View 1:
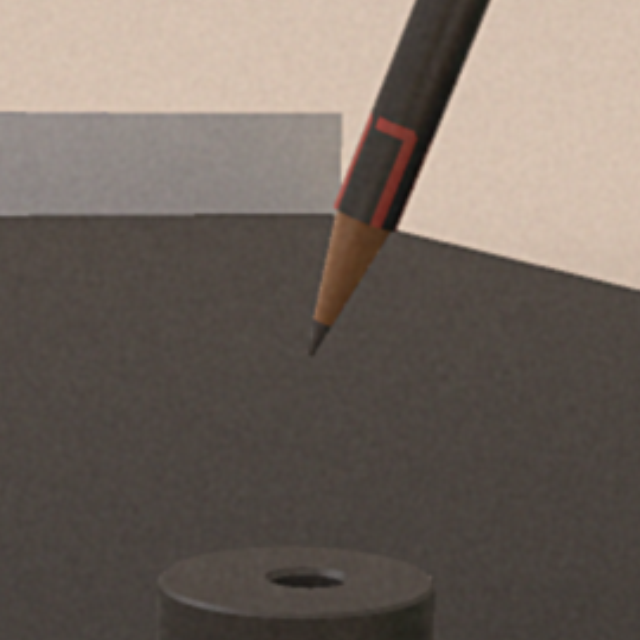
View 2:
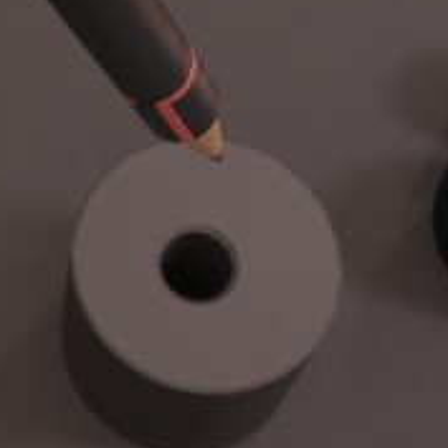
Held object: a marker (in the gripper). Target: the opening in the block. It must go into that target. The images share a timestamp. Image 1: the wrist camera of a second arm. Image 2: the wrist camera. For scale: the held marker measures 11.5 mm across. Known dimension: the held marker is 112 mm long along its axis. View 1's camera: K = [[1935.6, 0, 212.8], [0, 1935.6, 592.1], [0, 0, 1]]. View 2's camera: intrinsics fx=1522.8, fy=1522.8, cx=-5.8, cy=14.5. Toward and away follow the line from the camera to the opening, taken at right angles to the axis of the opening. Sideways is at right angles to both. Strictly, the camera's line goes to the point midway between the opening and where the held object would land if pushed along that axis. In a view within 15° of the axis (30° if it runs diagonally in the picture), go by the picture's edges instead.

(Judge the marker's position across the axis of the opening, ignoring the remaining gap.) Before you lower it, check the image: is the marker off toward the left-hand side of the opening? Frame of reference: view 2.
Yes
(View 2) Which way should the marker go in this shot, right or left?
It should go right.
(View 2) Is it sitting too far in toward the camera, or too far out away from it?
Too far out away from it
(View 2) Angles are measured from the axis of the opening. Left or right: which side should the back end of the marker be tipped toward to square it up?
Right
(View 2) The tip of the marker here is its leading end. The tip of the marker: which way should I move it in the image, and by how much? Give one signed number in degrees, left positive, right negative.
18°
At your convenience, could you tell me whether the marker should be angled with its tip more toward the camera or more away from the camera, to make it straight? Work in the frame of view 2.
Toward
